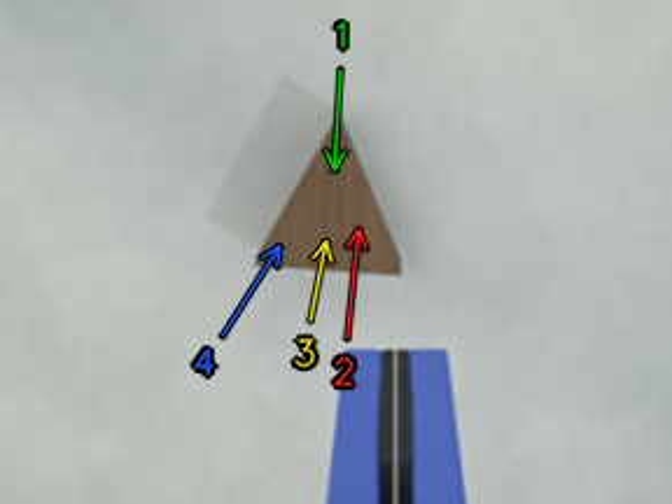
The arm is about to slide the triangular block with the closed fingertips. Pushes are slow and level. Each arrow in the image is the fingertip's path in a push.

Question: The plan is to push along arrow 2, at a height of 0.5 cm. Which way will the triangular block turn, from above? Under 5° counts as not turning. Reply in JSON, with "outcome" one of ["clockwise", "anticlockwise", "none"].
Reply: {"outcome": "anticlockwise"}
